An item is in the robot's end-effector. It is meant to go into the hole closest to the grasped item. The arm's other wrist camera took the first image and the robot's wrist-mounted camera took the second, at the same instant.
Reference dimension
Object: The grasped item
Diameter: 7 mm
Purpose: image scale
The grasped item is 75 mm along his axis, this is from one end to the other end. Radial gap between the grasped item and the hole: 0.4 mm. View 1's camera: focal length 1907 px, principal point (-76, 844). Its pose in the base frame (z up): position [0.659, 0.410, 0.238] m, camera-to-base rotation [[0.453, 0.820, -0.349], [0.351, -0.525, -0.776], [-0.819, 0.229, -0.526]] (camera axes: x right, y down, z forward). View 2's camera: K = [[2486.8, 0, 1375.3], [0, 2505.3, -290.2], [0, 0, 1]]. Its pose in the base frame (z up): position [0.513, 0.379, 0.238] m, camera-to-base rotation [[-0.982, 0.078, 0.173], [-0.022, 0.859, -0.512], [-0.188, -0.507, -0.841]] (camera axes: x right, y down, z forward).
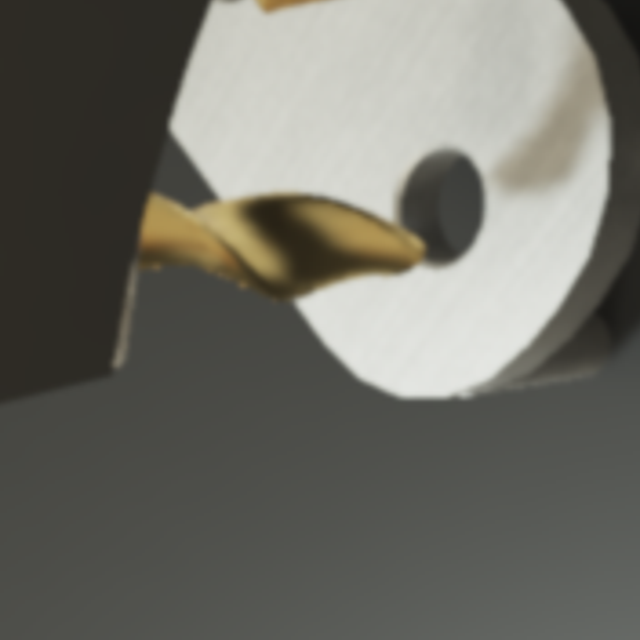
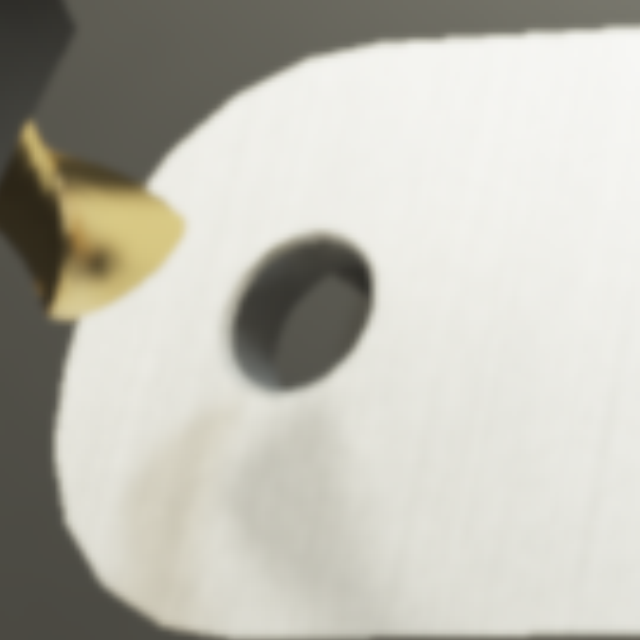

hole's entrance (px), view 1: (438, 206)
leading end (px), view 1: (388, 253)
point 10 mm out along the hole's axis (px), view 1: (338, 214)
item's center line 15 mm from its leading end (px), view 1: (211, 242)
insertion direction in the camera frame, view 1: [0.82, -0.23, 0.53]
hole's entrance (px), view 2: (297, 312)
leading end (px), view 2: (121, 265)
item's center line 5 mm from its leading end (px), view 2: (69, 232)
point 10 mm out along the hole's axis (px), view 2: (180, 247)
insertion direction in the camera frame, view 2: [0.19, 0.51, 0.84]
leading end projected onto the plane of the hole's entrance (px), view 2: (223, 319)
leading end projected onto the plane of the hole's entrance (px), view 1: (471, 245)

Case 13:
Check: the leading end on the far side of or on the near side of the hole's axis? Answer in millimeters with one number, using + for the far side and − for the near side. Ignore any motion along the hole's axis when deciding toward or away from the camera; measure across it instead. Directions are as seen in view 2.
+4

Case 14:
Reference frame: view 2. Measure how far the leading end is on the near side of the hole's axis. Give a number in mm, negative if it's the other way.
-4

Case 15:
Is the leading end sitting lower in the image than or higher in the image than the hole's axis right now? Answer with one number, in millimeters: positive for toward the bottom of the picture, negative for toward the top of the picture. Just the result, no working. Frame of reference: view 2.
+2

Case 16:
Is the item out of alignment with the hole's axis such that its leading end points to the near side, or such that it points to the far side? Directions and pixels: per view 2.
far side
